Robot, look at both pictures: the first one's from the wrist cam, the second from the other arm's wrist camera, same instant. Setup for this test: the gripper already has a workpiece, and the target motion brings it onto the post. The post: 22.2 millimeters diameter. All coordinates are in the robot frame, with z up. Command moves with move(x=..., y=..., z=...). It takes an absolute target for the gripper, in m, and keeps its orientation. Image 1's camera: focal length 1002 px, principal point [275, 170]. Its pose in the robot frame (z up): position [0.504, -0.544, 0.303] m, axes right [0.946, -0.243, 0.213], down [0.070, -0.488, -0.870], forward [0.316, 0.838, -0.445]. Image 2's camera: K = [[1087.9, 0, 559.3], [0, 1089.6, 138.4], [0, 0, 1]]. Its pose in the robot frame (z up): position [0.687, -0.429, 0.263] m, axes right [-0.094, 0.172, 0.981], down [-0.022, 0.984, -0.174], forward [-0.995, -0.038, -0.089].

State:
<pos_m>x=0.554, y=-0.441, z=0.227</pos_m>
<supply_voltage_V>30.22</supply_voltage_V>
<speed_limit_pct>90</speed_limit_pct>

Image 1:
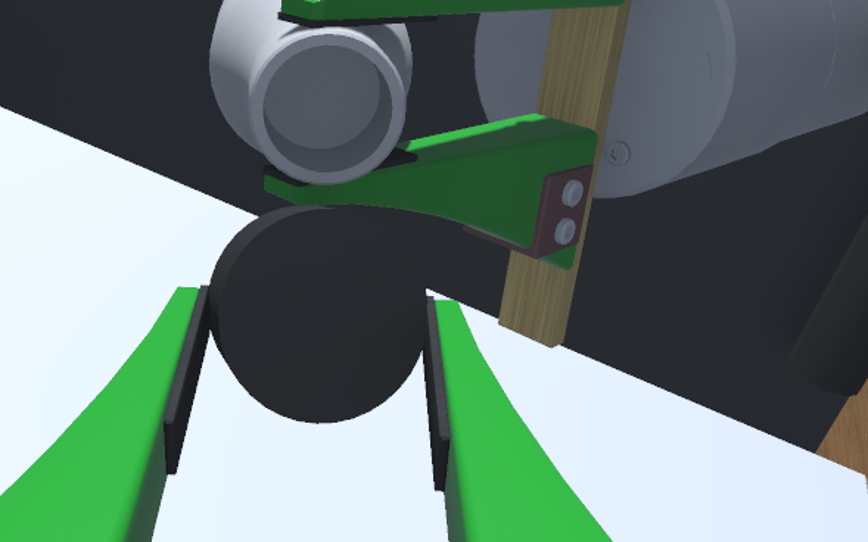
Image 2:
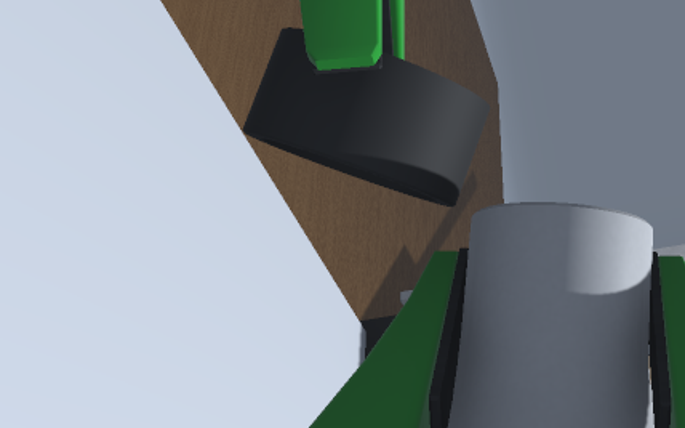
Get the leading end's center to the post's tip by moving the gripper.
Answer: move(x=0.554, y=-0.430, z=0.252)
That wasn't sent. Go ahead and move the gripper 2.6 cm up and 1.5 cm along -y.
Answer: move(x=0.554, y=-0.456, z=0.253)
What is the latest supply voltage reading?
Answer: 30.22 V
